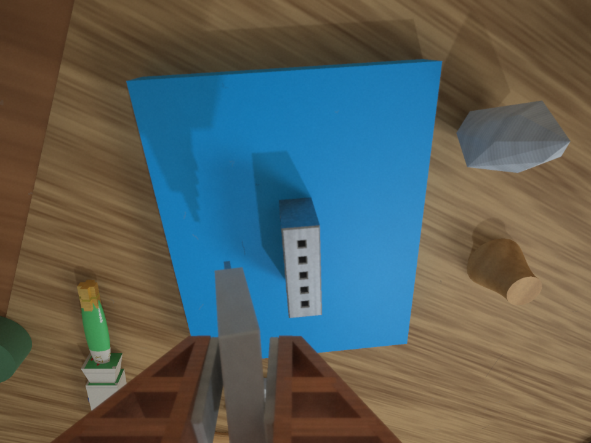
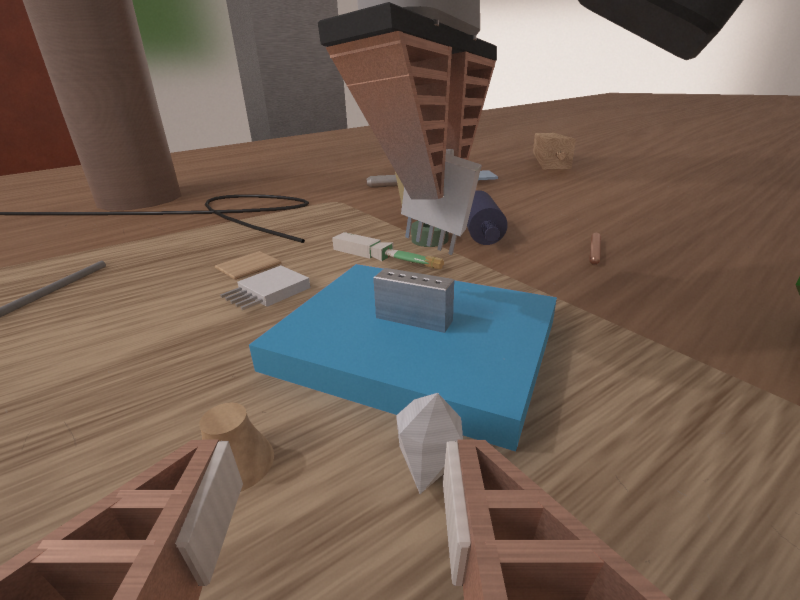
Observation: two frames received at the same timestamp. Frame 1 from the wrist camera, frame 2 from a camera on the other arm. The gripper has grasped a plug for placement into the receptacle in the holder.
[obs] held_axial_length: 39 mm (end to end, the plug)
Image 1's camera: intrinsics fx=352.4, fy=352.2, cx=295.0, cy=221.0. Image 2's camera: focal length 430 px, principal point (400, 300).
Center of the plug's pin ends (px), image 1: (230, 300)
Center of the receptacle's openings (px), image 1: (303, 275)
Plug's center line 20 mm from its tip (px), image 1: (236, 342)
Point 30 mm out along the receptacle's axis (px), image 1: (318, 362)
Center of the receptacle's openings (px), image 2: (413, 277)
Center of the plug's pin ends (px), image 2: (428, 245)
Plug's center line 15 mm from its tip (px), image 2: (434, 214)
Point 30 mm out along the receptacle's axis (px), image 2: (412, 202)
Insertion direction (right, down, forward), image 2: [0.03, 0.88, 0.48]
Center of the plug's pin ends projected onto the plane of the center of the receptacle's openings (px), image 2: (428, 258)
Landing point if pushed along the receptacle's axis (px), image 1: (232, 286)

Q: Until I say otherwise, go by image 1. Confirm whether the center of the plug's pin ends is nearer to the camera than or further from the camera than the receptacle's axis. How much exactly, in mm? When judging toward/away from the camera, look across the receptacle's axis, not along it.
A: 3 mm further

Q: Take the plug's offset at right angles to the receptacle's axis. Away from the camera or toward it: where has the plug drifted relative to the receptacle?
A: Away from it

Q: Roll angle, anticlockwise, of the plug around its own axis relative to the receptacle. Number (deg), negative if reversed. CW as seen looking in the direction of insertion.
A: -3

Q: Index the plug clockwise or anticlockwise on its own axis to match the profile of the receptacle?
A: Anticlockwise

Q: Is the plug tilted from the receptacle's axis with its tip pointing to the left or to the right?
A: Left

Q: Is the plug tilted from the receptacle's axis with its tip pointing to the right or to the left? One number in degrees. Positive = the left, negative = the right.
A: +9

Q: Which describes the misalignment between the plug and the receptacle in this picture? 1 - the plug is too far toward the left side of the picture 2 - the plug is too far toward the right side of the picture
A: 1

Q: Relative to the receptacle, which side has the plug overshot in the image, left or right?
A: Left

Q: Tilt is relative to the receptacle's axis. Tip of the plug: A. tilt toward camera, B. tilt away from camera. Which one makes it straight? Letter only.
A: A

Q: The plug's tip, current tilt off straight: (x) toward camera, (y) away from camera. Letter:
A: y

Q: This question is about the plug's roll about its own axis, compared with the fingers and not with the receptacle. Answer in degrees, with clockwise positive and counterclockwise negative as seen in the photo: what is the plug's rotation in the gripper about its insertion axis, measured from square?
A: -2°

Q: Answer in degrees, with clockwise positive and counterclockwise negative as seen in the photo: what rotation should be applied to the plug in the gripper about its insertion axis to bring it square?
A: +2°
